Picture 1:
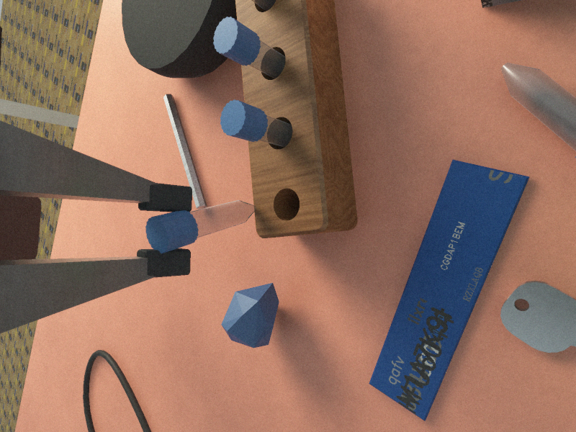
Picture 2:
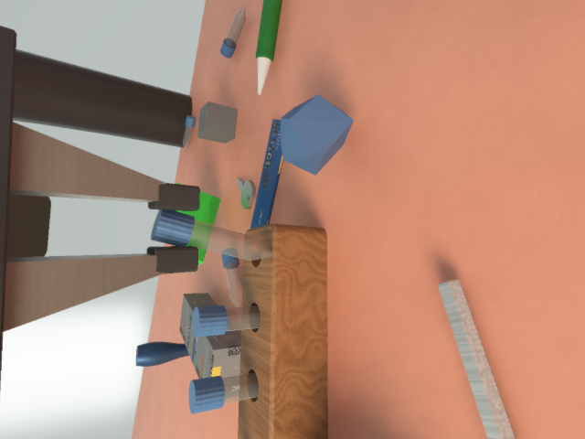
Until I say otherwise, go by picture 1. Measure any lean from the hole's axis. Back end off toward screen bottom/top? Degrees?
Toward screen bottom, 12°
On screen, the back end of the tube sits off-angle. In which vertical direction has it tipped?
Down
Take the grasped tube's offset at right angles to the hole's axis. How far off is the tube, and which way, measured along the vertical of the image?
1.8 mm toward the bottom
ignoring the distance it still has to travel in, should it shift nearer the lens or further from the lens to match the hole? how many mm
nearer the lens, 16.8 mm
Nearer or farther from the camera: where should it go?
nearer
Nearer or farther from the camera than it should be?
farther
